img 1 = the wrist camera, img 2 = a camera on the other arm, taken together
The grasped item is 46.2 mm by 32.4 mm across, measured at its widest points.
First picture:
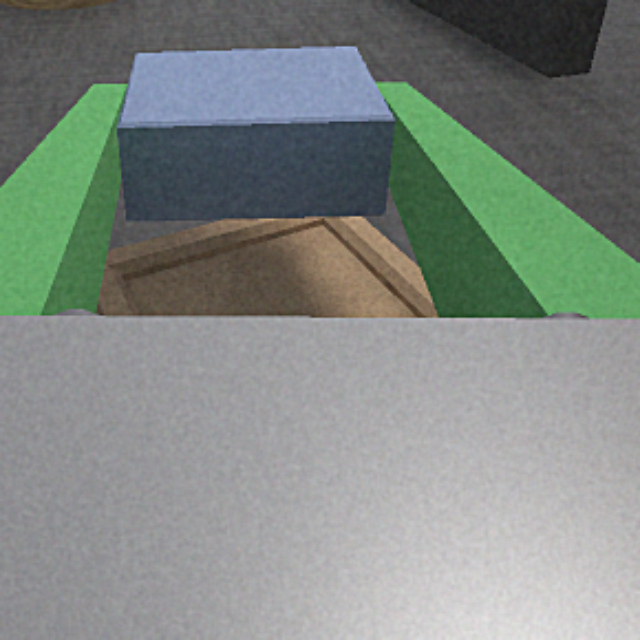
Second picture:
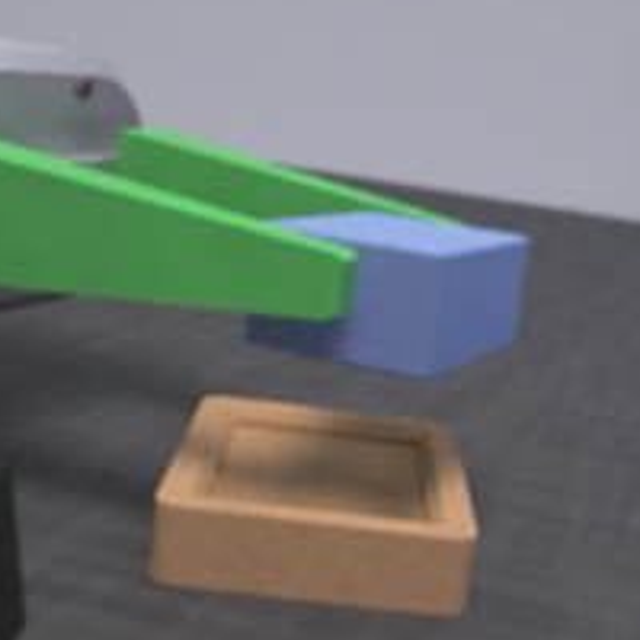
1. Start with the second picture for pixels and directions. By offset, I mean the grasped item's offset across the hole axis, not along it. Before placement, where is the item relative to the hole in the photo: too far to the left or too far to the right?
It's too far to the right.
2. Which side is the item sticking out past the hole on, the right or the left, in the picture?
right
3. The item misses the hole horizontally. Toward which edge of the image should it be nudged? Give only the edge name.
left
